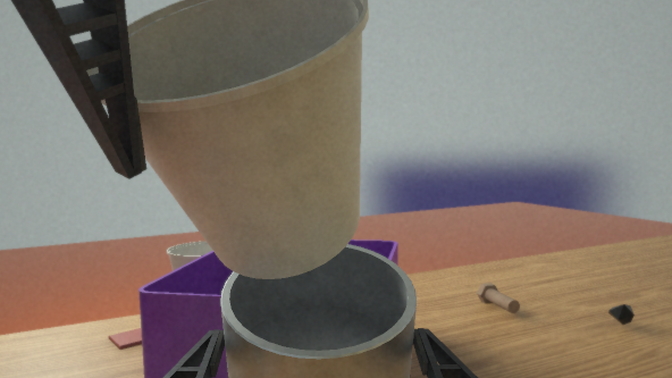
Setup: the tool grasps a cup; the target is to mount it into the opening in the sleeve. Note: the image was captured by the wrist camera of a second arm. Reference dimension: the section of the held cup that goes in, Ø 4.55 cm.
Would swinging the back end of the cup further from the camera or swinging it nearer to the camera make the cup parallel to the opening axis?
further
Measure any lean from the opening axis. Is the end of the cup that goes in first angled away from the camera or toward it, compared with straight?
away
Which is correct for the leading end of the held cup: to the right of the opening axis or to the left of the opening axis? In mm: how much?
left, 9 mm
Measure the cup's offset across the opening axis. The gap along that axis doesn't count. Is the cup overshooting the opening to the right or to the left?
left
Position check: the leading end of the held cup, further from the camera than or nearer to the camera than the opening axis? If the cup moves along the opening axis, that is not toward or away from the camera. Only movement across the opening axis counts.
further
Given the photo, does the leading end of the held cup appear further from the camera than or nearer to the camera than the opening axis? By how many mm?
further, 16 mm
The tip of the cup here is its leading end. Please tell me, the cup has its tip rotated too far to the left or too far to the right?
Too far to the right.
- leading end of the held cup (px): (285, 221)
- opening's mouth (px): (318, 289)
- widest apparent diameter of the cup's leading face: 150 px
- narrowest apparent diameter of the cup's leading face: 97 px
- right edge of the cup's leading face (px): (359, 209)
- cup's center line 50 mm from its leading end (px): (239, 73)
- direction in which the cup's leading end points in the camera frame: [0.19, 0.77, 0.61]
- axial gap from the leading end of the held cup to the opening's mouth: 14 mm
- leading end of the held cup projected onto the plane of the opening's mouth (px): (287, 261)
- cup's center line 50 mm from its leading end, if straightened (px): (279, 54)
